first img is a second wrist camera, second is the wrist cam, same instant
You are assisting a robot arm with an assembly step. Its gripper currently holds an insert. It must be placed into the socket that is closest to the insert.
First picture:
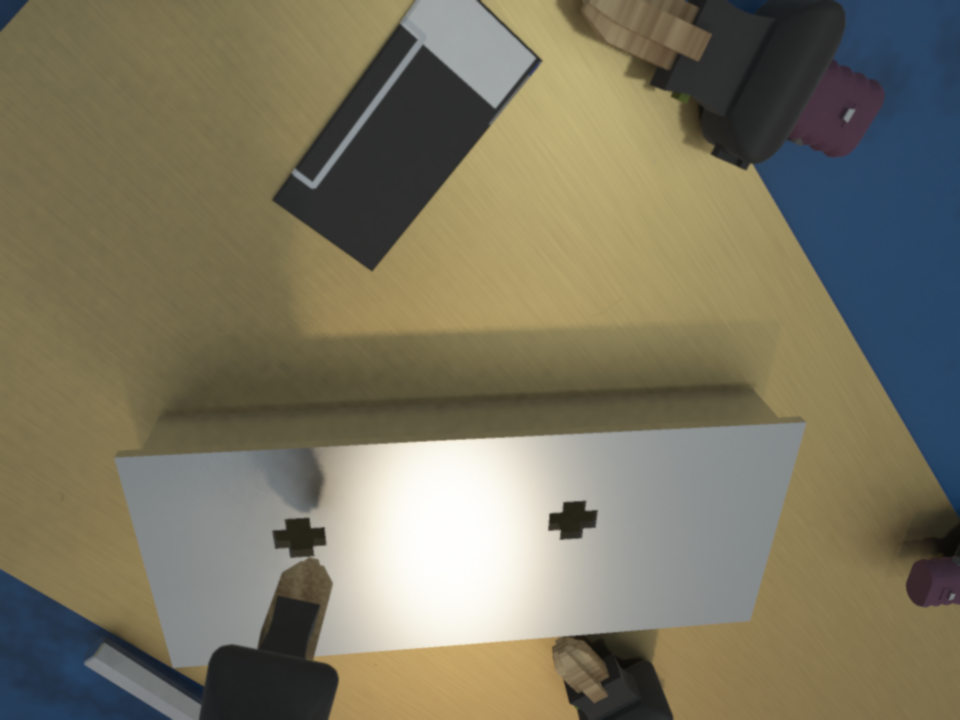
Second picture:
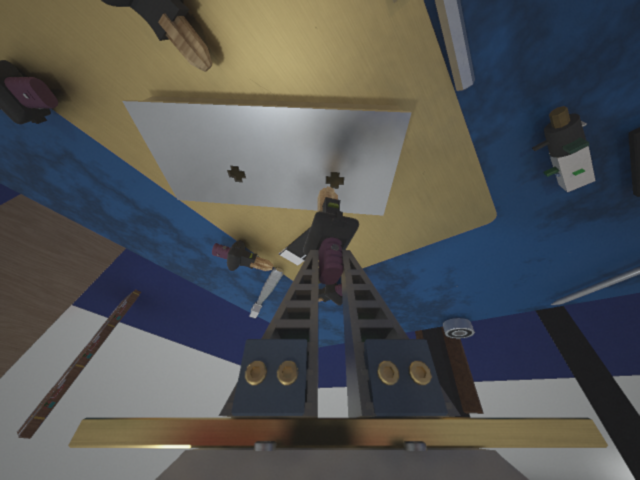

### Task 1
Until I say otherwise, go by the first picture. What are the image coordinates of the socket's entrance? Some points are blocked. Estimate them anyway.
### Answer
(299,538)
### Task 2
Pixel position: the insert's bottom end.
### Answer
(311,567)
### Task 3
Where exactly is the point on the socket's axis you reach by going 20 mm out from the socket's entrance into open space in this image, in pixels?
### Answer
(289,605)
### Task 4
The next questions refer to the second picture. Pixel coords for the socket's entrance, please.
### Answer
(334,180)
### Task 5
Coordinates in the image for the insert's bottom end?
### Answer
(327,189)
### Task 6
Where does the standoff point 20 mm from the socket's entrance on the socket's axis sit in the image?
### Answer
(332,199)
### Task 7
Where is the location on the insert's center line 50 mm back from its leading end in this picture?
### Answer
(329,257)
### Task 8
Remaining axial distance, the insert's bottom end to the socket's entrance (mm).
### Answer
10.0 mm
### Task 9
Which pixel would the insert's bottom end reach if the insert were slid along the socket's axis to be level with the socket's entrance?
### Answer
(328,181)
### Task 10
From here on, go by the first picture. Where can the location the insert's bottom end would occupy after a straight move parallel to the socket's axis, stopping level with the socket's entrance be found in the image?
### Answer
(315,535)
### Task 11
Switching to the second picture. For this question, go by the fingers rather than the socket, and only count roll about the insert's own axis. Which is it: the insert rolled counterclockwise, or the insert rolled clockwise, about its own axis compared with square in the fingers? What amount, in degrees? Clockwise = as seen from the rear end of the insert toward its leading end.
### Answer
Clockwise, 15°
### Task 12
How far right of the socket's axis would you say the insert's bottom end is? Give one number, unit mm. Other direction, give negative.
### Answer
-3.6
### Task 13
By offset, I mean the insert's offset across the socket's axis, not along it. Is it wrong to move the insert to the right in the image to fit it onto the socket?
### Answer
No
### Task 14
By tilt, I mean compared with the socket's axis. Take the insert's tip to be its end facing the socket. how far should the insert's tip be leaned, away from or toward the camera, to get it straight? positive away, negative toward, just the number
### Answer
+3°
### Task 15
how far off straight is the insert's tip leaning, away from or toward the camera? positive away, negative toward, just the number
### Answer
-3°
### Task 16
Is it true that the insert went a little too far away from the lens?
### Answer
Yes
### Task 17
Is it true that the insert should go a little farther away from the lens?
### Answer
No
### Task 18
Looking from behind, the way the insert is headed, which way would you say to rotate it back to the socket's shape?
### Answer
Counterclockwise.
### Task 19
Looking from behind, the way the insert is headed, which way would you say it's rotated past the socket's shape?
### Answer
Clockwise.
